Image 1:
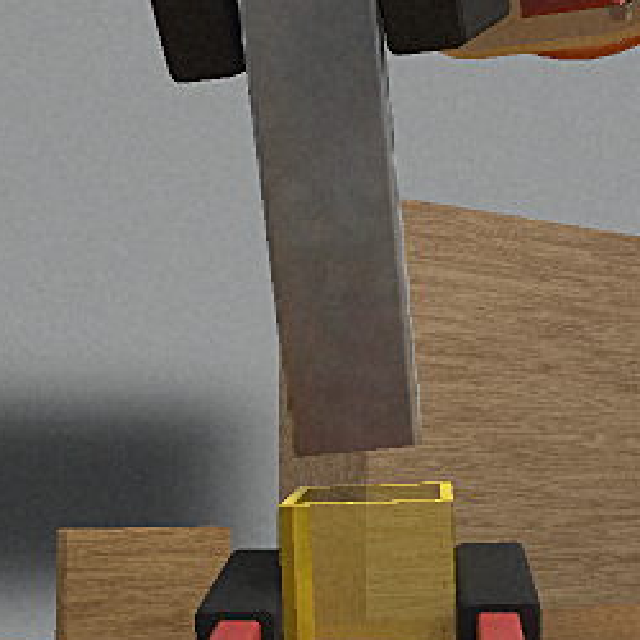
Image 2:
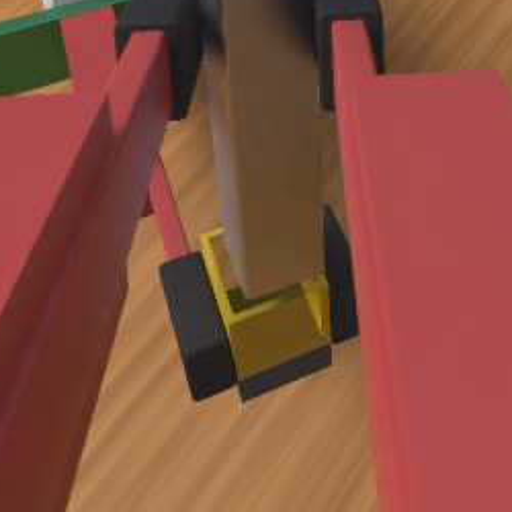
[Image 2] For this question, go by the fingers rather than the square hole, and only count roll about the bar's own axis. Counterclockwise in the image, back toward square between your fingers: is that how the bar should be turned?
No
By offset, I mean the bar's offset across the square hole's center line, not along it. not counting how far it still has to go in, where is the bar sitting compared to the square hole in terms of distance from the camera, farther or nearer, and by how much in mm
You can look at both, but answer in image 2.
nearer, 3.4 mm
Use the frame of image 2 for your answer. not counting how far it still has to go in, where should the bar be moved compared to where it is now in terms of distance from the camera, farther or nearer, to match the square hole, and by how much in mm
farther, 3.4 mm
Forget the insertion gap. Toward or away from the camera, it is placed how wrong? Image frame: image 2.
Too much toward the camera
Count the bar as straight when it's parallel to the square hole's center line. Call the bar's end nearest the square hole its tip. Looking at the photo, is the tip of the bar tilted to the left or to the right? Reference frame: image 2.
To the left.
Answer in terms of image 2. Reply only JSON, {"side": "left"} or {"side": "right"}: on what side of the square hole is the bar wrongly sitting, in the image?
{"side": "right"}
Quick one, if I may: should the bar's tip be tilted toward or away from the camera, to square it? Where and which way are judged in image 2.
Away
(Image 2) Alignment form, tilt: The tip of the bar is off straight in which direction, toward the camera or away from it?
The tip is off straight by 9° toward the camera.
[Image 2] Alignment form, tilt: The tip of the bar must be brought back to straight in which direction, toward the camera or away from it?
The tip must be brought back 9° away from the camera.
